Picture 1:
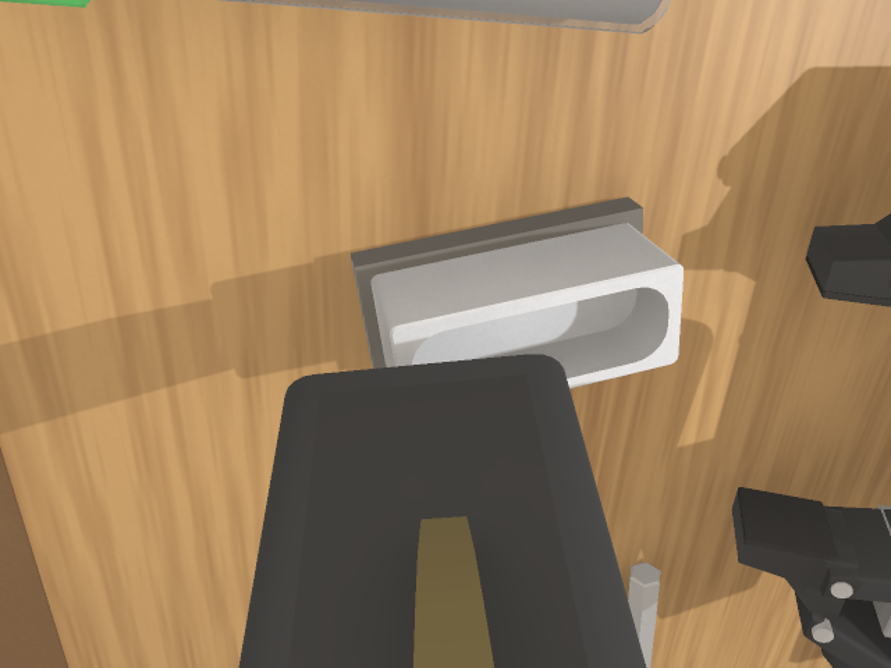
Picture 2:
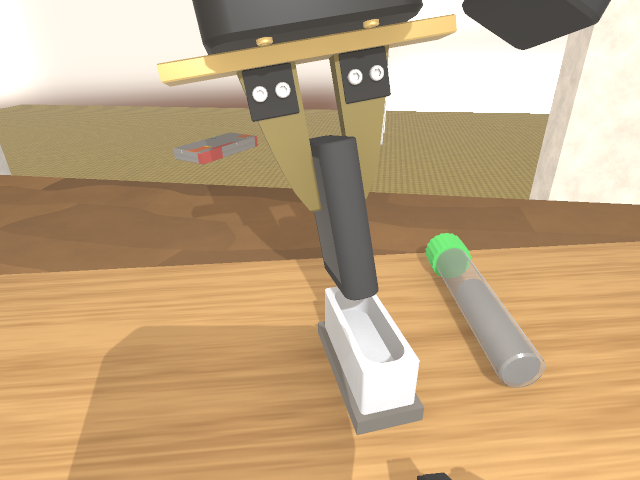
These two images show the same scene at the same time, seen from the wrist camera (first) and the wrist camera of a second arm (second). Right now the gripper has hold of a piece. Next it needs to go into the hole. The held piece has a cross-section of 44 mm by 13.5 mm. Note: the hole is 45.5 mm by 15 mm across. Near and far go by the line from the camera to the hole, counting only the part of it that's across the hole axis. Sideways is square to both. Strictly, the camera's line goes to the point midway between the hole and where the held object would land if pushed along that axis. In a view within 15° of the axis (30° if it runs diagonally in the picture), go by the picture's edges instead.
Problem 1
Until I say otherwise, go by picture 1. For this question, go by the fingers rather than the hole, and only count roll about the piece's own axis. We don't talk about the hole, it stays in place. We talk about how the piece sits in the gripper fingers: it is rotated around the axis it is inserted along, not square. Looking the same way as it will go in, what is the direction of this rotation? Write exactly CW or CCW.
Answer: CCW

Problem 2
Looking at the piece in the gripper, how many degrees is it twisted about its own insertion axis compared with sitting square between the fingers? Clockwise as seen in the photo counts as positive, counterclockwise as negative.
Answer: -2°

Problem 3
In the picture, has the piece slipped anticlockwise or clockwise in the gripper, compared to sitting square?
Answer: anticlockwise

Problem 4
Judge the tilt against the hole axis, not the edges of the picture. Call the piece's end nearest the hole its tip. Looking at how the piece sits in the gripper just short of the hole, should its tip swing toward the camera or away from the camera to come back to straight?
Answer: Its tip should swing 3° away from the camera.

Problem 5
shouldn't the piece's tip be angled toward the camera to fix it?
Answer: no

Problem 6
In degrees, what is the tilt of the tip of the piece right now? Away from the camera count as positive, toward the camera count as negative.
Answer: -3°

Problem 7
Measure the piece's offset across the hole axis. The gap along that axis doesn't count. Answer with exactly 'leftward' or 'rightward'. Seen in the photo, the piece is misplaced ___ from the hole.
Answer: leftward

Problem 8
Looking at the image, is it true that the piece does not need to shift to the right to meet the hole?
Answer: No

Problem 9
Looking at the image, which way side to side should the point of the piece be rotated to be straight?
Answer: Left

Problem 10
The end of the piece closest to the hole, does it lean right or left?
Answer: It leans right.
